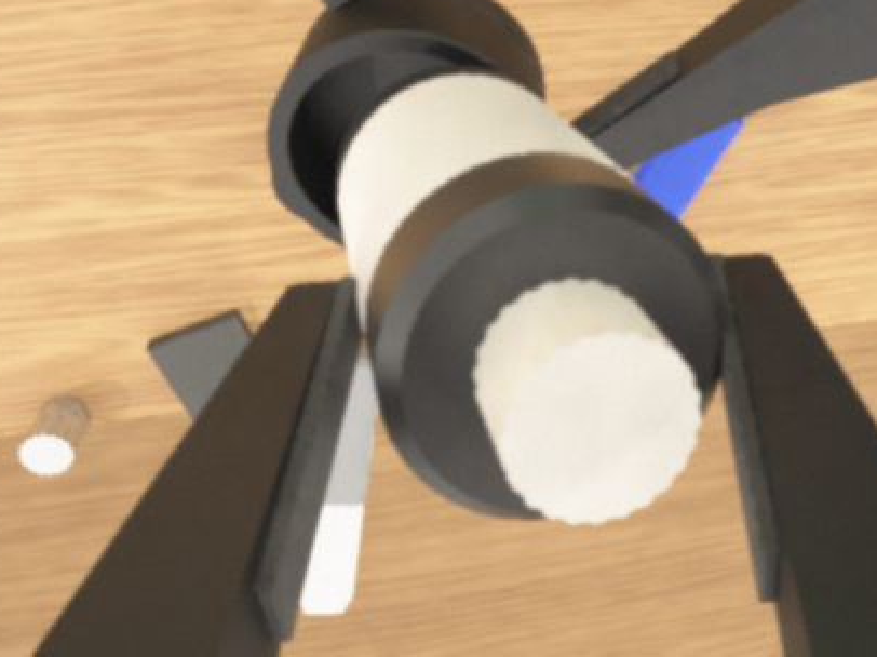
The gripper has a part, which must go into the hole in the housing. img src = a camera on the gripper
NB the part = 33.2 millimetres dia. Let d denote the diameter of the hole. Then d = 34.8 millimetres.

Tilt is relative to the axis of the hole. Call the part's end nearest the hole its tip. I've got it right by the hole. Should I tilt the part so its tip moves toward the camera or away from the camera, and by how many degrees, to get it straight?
Tip toward the camera, 19°

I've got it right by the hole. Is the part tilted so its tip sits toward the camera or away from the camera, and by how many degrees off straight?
Tip away from the camera, 19°

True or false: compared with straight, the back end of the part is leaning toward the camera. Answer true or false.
true

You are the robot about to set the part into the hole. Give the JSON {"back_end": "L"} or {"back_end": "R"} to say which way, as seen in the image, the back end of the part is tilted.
{"back_end": "R"}

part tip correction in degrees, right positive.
10

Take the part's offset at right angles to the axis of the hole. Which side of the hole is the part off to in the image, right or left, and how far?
Right, 7.3 mm

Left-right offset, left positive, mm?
-7.3 mm

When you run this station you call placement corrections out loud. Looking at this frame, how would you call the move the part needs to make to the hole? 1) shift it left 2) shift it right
1
